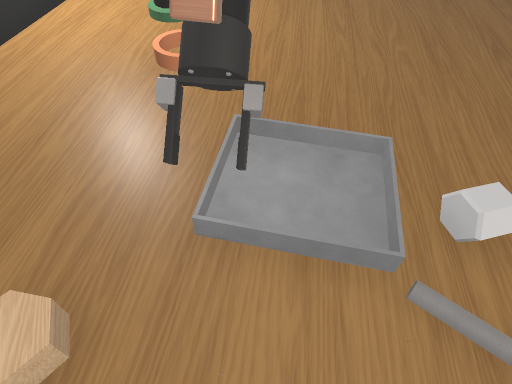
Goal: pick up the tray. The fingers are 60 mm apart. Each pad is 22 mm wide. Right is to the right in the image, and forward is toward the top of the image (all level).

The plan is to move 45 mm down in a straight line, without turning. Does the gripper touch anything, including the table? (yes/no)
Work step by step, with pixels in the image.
Path of the gripper's tip: (205, 166) to (209, 196)
Height above the table: 43 mm to -1 mm
After 33 mm, a finger hits the tray at (238, 191).
Answer: yes
